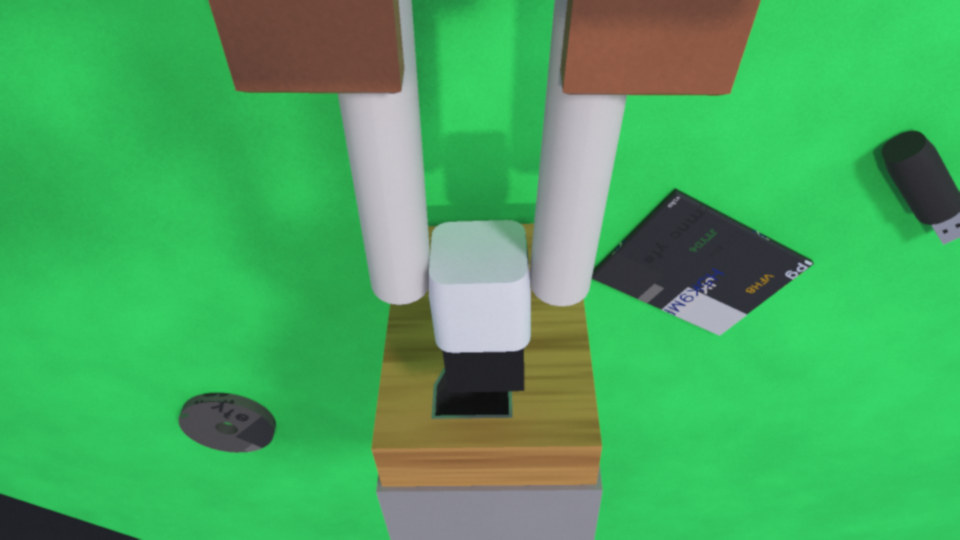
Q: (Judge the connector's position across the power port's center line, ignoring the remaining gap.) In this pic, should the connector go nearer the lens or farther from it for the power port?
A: Farther
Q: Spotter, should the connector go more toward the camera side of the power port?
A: No
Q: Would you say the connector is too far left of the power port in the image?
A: No
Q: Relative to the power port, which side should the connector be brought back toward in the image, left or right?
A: Left
